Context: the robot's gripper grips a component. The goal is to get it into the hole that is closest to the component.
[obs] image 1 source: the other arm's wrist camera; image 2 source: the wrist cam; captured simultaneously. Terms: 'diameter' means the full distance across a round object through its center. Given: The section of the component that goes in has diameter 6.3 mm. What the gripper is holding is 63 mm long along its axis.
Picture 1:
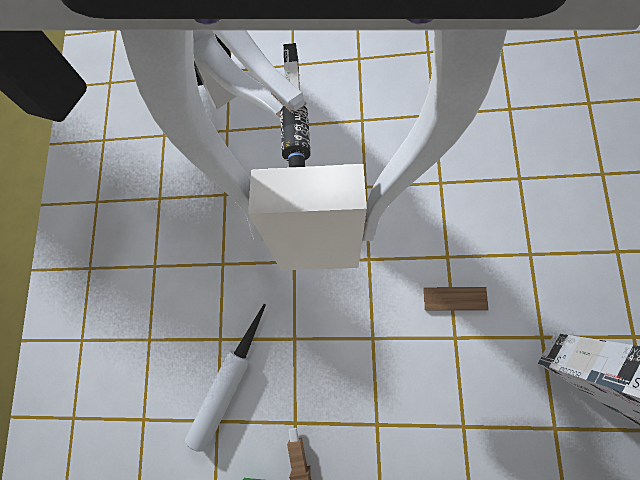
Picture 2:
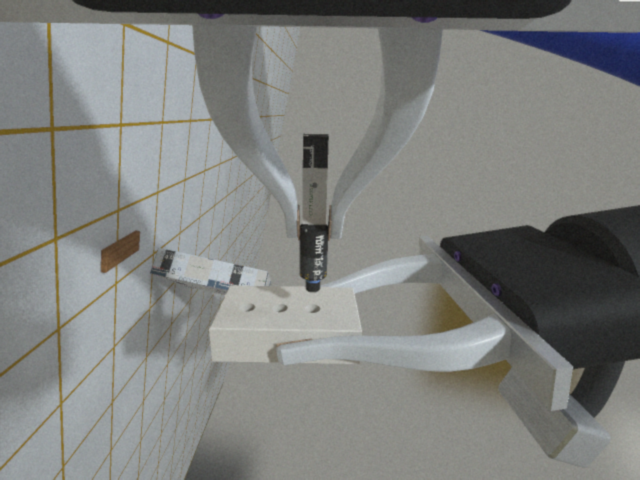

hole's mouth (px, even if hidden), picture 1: (305, 196)
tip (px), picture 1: (297, 169)
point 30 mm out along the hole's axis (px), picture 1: (305, 130)
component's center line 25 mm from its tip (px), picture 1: (294, 118)
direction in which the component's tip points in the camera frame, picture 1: [0.06, 0.92, -0.39]
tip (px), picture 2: (312, 288)
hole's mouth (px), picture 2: (312, 308)
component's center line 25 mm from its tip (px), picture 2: (313, 233)
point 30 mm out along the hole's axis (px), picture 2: (313, 245)
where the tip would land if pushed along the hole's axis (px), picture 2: (312, 312)
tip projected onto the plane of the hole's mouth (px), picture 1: (296, 196)
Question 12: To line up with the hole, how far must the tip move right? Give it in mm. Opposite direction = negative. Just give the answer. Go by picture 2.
0
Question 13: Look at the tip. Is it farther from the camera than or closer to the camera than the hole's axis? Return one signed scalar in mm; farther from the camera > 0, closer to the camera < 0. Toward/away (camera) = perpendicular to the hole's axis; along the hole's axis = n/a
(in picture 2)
-3
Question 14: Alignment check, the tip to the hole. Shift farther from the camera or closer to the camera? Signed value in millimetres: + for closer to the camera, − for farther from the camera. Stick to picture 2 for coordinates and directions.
-3
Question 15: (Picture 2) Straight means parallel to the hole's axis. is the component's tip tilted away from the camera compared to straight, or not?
yes
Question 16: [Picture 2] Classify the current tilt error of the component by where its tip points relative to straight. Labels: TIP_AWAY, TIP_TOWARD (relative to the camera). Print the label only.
TIP_AWAY
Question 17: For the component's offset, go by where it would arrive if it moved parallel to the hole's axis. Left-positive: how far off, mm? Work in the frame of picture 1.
3 mm
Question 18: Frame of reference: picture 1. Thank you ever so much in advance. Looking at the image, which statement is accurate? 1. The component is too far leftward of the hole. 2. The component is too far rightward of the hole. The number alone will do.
1
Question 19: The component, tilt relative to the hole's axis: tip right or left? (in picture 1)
right
